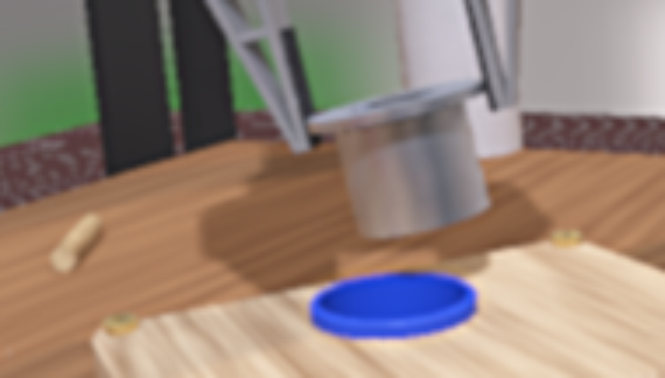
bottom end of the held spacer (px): (423, 217)
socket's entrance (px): (393, 296)
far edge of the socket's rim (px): (392, 275)
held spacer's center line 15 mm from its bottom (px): (405, 141)
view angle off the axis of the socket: 73°
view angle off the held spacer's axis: 79°
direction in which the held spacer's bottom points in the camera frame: [0.25, 0.94, 0.23]
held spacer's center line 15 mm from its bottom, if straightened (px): (418, 139)
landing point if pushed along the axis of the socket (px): (427, 269)
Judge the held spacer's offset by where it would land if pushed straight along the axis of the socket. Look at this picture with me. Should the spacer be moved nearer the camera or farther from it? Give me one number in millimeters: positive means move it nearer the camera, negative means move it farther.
+16 mm
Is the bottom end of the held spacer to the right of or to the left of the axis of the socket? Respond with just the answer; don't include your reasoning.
right
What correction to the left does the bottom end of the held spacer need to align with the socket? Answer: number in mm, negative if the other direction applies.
7
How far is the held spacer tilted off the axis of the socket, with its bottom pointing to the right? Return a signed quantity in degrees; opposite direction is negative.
9
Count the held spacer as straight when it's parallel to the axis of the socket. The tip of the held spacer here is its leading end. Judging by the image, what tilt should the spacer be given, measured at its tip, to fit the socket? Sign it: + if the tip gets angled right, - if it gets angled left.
-9°
